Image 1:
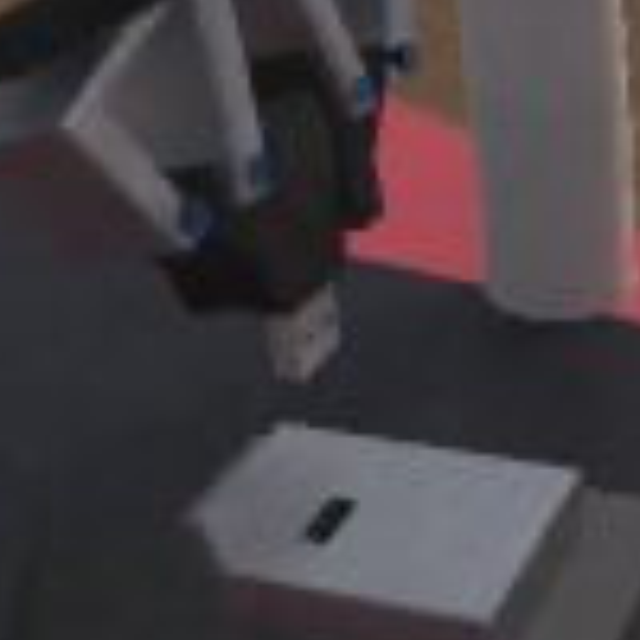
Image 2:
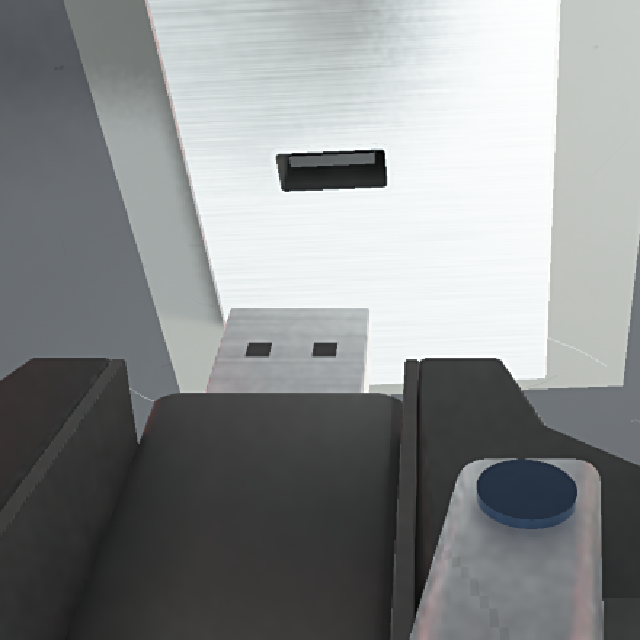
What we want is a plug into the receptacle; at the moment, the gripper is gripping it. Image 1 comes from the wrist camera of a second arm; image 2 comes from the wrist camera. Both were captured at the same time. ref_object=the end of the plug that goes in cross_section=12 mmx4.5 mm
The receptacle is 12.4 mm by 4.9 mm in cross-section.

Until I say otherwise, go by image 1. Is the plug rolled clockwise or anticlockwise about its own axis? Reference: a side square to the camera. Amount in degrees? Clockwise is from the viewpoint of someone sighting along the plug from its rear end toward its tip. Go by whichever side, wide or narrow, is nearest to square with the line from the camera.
Can't tell exactly from this view: somewhere between 61° clockwise and 25° clockwise. I'd look again from closer, or from another side.
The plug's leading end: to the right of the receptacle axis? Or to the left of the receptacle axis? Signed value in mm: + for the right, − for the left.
-0.1
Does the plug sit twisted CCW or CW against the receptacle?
It sits twisted 3° CW.
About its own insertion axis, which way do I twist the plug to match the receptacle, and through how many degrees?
Counterclockwise, through 3 degrees.
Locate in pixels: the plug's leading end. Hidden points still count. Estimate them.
[308, 361]
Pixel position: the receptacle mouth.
[328, 520]
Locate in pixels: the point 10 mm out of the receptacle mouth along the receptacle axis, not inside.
[322, 467]
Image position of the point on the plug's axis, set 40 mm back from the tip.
[276, 111]
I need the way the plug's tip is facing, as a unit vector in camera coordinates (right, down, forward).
[0.12, 0.86, 0.49]
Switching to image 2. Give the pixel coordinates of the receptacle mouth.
[332, 170]
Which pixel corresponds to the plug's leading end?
[302, 327]
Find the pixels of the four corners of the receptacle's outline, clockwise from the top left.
[274, 153], [384, 148], [388, 187], [281, 191]
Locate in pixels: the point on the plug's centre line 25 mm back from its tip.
[255, 573]
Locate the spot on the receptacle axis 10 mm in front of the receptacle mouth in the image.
[323, 216]
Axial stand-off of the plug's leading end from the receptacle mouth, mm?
28.8 mm
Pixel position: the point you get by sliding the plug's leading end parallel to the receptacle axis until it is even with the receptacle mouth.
[332, 169]
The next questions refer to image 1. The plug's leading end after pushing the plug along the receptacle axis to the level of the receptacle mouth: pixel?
[328, 520]
